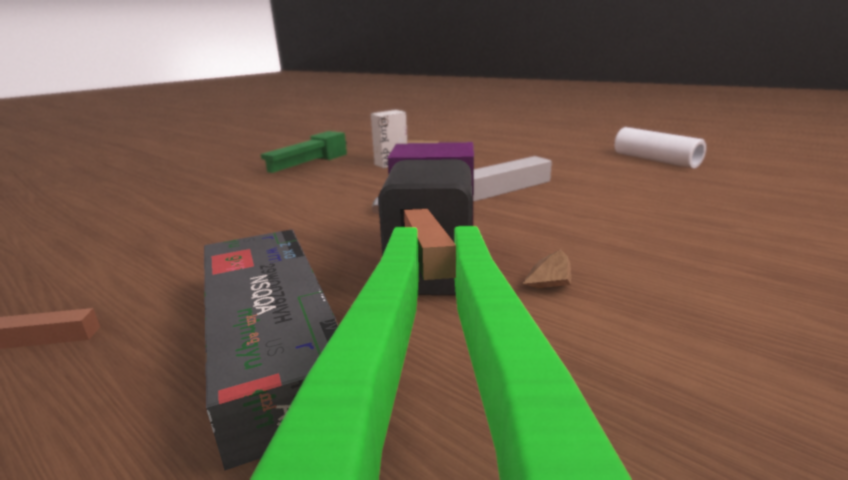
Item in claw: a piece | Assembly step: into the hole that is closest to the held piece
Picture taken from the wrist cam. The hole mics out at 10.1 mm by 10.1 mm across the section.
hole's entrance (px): [412, 220]
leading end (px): [416, 221]
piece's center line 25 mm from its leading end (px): [423, 234]
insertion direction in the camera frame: [0.08, -0.41, 0.91]
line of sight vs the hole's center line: 23°
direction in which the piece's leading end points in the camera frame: [-0.13, -0.23, 0.96]
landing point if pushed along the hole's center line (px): [417, 215]
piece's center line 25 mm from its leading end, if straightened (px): [409, 246]

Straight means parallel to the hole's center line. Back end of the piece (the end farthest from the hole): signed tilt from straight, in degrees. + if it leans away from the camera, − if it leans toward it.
-13°

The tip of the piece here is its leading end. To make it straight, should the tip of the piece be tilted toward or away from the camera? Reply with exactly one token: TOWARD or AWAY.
TOWARD

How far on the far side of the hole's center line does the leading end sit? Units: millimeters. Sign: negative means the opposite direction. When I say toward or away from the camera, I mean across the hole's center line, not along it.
-2.6

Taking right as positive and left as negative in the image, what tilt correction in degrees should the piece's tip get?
9°

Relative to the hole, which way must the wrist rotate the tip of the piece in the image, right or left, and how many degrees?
Right, 9 degrees
